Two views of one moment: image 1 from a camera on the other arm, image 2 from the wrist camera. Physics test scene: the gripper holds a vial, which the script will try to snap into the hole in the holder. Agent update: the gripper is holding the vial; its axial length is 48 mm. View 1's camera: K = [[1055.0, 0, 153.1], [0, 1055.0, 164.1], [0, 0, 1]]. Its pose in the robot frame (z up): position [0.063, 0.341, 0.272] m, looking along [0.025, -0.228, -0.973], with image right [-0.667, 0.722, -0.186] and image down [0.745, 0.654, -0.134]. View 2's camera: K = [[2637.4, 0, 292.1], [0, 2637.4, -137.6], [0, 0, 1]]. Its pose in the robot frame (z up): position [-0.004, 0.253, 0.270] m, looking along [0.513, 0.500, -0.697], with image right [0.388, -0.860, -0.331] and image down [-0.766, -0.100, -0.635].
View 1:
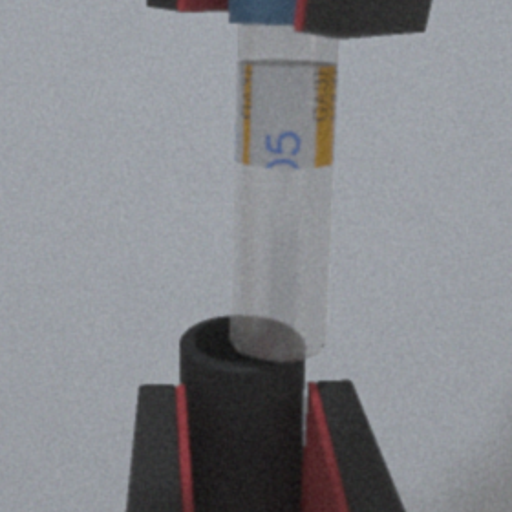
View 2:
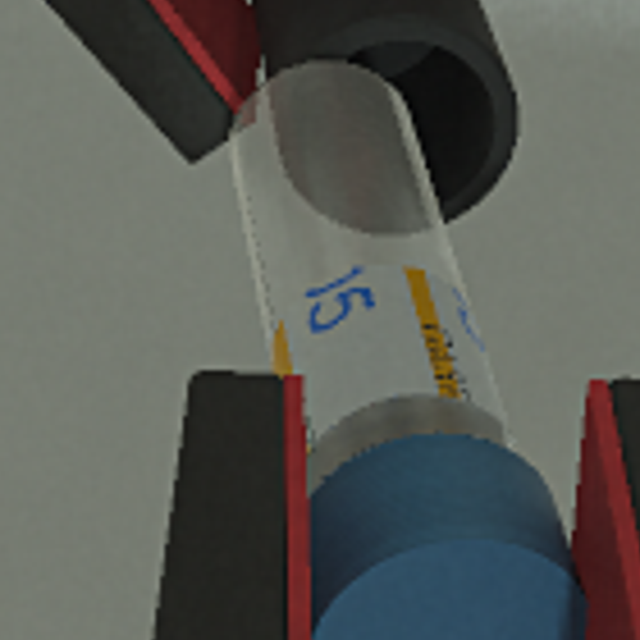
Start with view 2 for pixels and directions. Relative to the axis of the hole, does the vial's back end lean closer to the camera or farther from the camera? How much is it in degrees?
Farther, 7°

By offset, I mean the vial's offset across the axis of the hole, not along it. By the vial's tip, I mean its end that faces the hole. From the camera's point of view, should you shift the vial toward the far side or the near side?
The far side

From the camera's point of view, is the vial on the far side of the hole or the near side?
The near side

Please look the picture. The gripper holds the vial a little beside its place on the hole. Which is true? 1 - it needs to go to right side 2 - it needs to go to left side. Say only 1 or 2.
1

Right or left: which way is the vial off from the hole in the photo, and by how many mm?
Left, 5 mm

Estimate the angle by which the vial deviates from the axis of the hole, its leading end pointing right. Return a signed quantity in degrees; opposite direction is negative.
-1

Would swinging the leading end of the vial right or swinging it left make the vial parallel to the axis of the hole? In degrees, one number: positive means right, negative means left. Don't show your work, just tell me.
1
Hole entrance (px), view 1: (242, 339)
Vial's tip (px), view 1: (278, 345)
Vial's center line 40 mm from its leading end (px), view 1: (288, 25)
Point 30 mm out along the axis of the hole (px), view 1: (243, 114)
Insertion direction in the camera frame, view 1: [0.02, 0.96, 0.28]
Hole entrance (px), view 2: (399, 129)
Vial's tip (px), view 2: (319, 132)
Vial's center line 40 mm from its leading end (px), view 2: (423, 540)
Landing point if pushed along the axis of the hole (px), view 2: (318, 127)
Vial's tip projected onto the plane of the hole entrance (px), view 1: (277, 351)
